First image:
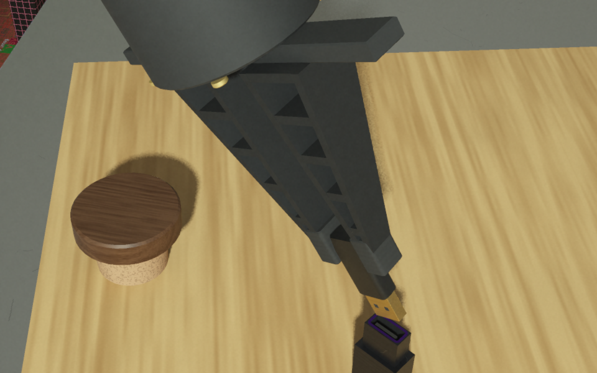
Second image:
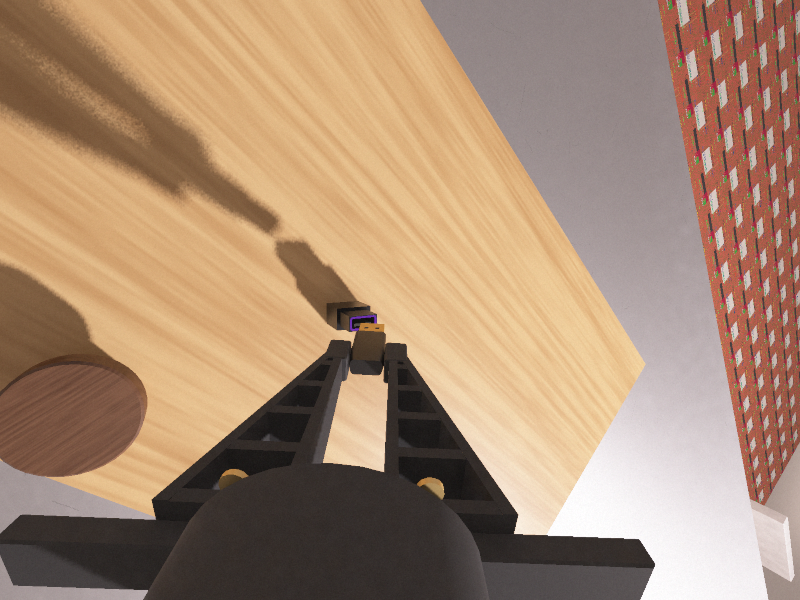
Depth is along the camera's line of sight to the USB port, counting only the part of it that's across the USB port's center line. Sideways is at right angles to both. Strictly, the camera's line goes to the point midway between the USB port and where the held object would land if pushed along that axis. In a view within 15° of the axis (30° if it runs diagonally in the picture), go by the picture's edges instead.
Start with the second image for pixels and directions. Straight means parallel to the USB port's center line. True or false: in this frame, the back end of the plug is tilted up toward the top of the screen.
False
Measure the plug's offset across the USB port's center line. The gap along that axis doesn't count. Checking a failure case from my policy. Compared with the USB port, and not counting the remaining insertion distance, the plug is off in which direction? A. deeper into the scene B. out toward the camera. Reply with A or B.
A
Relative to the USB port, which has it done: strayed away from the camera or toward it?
away
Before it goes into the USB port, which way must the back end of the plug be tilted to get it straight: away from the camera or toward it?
The back end must be tilted 19.3° away from the camera.
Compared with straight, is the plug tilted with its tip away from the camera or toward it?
It's tilted with its tip away from the camera.
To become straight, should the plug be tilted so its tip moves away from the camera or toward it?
It should be tilted so its tip moves toward the camera.
